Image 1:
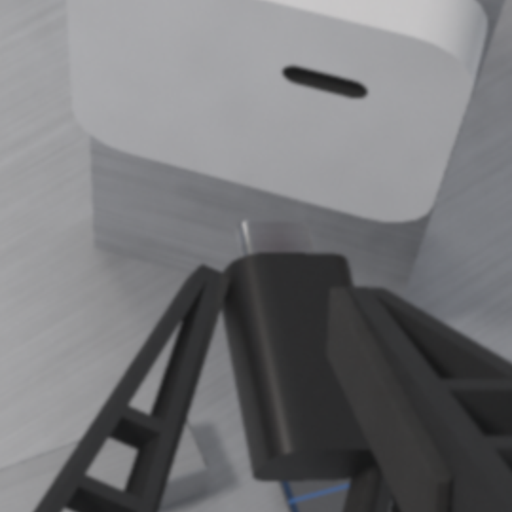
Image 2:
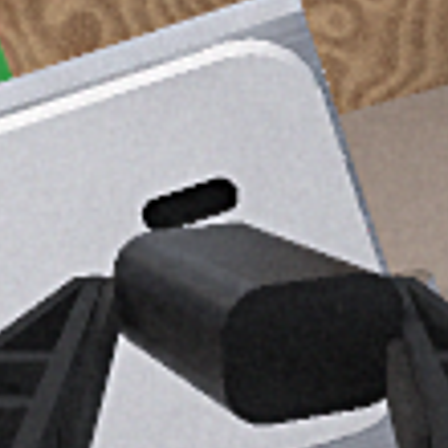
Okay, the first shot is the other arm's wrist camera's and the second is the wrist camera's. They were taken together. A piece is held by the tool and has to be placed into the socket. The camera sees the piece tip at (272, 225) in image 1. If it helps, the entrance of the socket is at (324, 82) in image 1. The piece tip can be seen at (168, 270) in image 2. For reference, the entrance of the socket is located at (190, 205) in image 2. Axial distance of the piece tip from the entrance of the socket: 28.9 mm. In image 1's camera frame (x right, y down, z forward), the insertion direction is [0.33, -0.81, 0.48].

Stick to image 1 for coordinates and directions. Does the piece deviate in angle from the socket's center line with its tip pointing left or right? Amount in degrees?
Left, 26 deg
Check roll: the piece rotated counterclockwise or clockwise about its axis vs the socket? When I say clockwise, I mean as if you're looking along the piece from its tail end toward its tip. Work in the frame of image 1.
Clockwise
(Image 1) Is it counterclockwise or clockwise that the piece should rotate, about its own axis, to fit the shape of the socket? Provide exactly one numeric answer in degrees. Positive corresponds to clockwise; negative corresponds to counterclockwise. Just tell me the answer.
-19
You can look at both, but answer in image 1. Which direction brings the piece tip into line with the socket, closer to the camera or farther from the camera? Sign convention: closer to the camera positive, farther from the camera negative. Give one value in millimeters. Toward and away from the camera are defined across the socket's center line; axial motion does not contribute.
-1
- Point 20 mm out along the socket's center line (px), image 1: (294, 182)
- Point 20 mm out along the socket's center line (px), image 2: (184, 249)
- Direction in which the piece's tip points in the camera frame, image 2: [-0.42, -0.09, 0.90]
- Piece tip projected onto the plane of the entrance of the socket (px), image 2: (179, 204)
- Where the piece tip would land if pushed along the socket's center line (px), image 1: (316, 77)
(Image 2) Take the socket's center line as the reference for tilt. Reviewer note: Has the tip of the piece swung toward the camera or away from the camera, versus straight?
The tip has swung 11° away from the camera.
